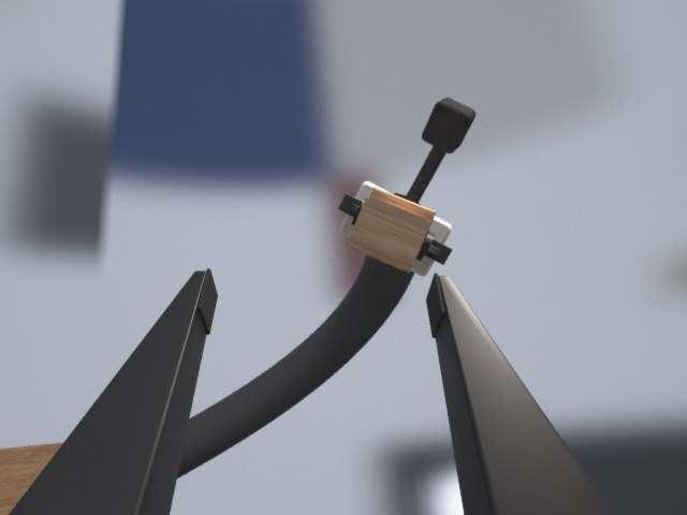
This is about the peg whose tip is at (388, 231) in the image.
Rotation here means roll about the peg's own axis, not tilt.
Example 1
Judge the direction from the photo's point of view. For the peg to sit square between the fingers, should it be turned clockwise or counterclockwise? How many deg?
Clockwise, 5.7°
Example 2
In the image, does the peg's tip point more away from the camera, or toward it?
Toward
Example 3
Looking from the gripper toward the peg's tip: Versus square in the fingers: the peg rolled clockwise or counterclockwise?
Clockwise
